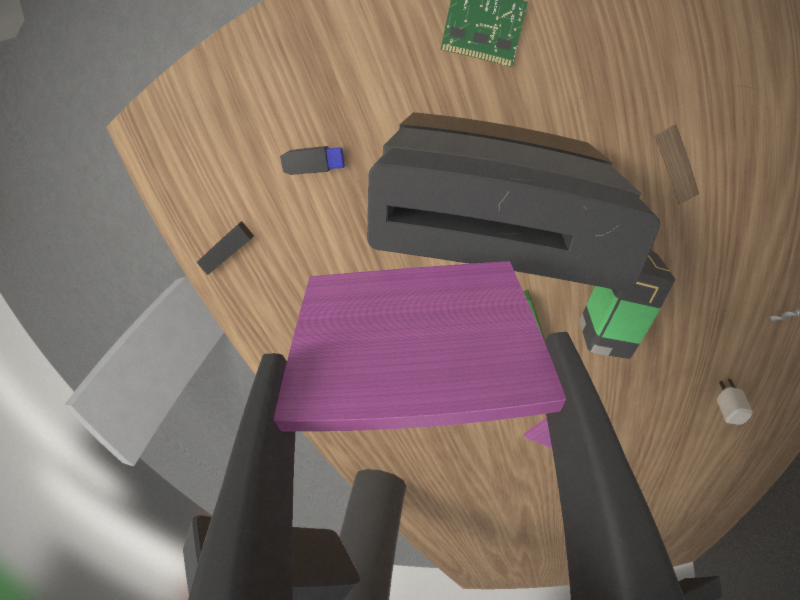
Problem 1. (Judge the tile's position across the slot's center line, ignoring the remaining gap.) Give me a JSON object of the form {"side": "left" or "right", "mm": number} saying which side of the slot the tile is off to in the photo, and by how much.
{"side": "left", "mm": 22}
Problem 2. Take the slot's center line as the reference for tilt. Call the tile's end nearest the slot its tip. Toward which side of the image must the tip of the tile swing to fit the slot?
Right
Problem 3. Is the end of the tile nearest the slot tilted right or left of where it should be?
left
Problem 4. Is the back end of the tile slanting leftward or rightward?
It slants rightward.
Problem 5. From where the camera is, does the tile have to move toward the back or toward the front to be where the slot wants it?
front
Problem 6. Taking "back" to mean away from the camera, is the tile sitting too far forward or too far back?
too far back
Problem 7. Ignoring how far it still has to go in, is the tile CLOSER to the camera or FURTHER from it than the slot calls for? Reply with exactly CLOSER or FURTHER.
FURTHER
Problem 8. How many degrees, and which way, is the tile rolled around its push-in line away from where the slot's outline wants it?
7.8° counterclockwise.
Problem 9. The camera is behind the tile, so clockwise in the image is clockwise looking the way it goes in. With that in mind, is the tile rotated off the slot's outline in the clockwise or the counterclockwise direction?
It's rotated off in the counterclockwise direction.
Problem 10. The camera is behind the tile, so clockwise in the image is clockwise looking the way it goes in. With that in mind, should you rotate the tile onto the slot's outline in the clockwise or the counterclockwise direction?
Rotate it in the clockwise direction.
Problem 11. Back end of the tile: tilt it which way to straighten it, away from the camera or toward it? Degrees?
Toward the camera, 2.0°
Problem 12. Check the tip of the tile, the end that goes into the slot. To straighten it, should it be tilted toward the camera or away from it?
Away from it
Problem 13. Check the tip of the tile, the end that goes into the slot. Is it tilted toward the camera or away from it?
Toward the camera
